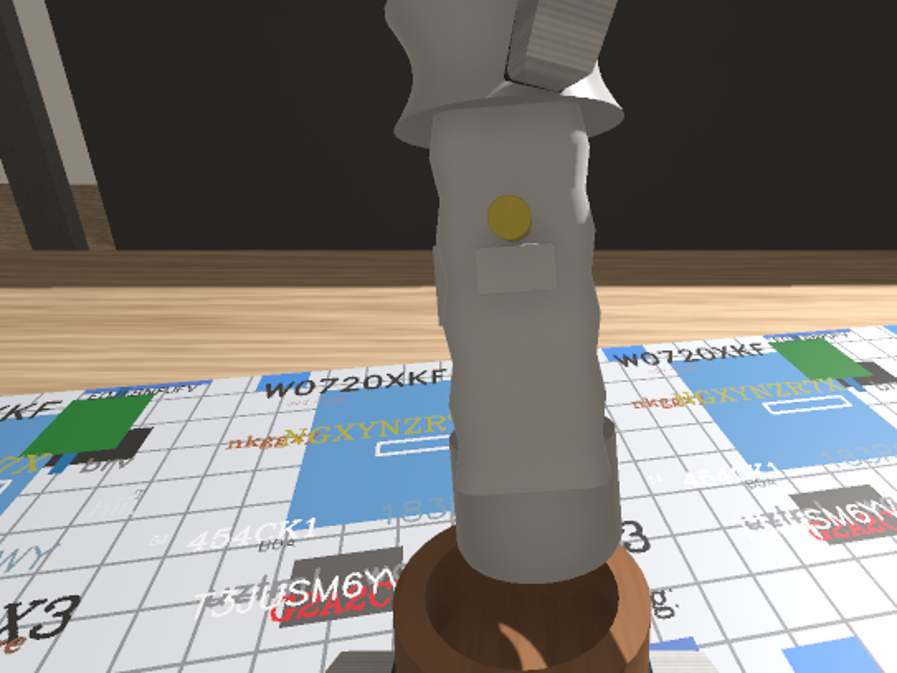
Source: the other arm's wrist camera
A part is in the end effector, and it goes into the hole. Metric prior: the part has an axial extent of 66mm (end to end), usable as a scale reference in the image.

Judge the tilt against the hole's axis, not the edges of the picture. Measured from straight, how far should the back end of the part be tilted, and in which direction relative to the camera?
8.6°, toward the camera

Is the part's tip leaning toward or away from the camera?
It's leaning toward the camera.

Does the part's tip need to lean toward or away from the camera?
It needs to lean away from the camera.

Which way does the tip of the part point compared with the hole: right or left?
Right

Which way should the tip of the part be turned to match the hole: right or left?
Left

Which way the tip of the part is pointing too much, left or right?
It points too much to the right.

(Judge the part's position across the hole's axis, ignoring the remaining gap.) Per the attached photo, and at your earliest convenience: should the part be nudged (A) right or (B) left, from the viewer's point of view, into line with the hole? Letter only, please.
B

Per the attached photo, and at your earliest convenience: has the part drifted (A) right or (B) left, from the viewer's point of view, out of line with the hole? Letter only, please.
A

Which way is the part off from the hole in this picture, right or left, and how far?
Right, 2.3 mm

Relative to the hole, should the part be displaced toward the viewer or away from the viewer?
Toward the viewer

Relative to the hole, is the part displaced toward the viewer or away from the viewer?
Away from the viewer

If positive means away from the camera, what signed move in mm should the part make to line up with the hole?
-3.0 mm
